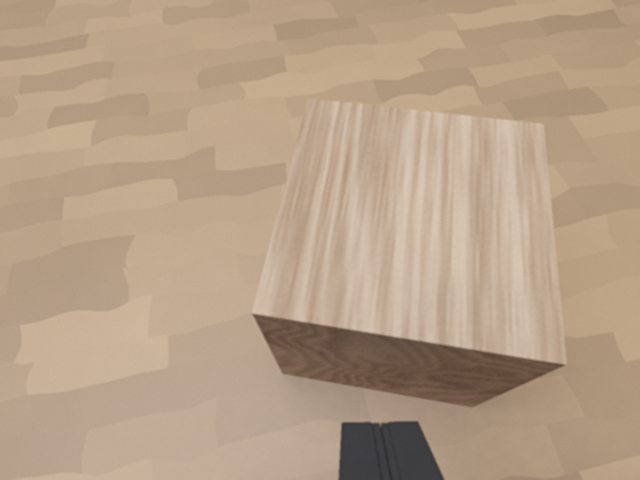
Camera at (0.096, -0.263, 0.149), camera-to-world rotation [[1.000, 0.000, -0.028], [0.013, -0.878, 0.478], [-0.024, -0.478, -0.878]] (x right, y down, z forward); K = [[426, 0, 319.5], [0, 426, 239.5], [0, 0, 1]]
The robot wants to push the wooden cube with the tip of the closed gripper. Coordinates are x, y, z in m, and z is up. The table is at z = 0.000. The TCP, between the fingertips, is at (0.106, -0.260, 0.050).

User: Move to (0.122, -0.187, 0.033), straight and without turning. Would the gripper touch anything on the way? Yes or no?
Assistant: Yes
